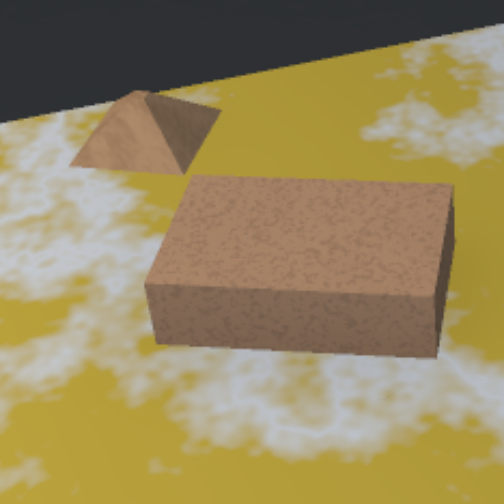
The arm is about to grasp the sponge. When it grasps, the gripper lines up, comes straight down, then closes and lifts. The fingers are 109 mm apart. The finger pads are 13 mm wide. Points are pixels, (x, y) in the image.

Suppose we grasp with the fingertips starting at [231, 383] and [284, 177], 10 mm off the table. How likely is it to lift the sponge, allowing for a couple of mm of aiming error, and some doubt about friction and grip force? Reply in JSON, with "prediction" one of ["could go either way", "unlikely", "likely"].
{"prediction": "likely"}
